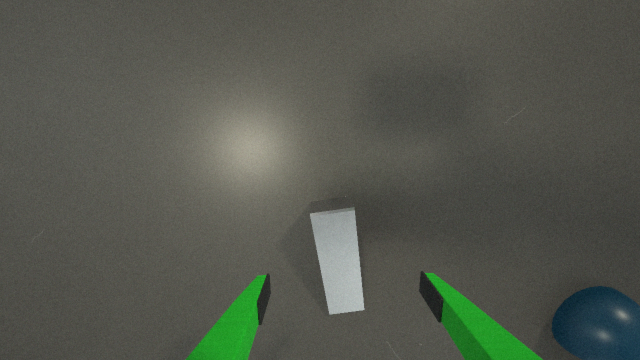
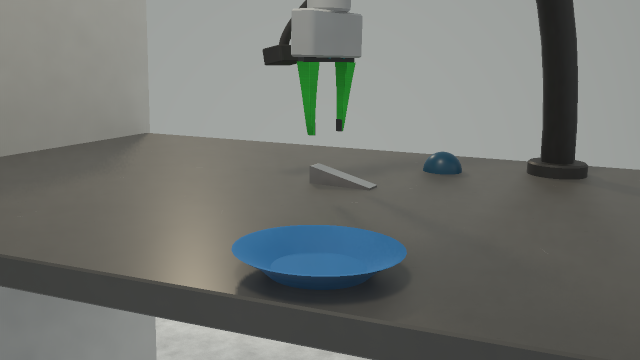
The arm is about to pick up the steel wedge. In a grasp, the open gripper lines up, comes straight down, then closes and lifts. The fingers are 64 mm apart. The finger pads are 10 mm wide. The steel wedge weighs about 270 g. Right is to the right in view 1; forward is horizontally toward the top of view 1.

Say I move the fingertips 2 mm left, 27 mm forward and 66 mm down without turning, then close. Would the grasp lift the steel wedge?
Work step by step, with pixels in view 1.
Open fingertips: [284, 186] and [379, 184]
Their height above the table: 4 mm
Way in: clear.
Between the pads: nothing. They close 4 mm to the side of it.
Answer: No
